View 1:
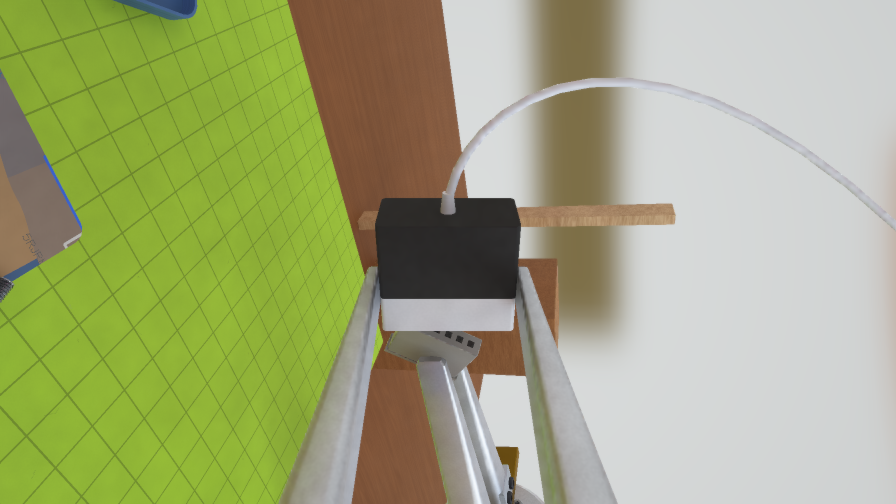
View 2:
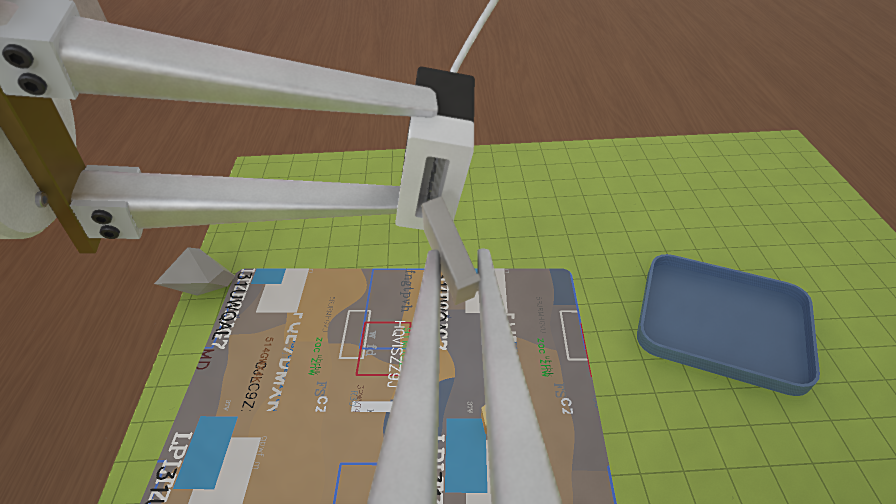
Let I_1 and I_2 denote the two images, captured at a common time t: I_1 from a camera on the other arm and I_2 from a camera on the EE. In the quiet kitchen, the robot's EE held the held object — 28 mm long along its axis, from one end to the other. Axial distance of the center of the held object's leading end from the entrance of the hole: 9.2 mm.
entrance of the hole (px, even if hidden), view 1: [447, 312]
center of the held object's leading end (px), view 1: [443, 332]
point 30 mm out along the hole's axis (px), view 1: [447, 379]
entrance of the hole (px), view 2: [431, 190]
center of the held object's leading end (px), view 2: [432, 214]
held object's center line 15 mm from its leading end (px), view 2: [450, 256]
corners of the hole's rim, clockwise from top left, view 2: [426, 155], [450, 159], [435, 219], [414, 216]
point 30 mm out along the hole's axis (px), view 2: [425, 263]
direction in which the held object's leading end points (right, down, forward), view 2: [-0.39, -0.89, 0.22]
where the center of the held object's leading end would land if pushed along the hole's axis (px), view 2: [433, 194]
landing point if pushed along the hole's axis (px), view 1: [442, 310]
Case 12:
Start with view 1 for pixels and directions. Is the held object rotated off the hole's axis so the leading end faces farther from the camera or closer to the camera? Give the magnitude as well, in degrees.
30 degrees closer
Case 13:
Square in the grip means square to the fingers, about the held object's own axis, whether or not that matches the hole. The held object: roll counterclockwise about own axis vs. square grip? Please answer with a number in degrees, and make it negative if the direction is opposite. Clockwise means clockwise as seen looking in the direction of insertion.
-3
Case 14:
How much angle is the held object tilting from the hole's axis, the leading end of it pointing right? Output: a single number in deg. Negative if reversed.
17
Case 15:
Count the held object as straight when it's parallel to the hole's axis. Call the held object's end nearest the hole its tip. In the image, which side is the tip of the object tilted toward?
Right
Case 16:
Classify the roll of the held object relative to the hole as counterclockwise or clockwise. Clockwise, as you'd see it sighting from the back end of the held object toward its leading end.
counterclockwise
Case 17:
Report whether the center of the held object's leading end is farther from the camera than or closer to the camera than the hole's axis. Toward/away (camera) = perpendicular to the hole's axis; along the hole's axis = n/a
farther
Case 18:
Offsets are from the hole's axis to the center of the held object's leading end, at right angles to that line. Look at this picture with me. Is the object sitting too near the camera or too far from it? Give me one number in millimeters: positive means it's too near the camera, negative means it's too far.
-1.1 mm
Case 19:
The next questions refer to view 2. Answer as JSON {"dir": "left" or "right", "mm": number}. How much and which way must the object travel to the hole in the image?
{"dir": "left", "mm": 0.9}
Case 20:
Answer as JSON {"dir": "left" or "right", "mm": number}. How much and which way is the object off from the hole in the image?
{"dir": "right", "mm": 0.9}
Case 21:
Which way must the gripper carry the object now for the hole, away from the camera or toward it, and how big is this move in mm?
Toward the camera, 1.8 mm.
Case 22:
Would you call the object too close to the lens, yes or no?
No
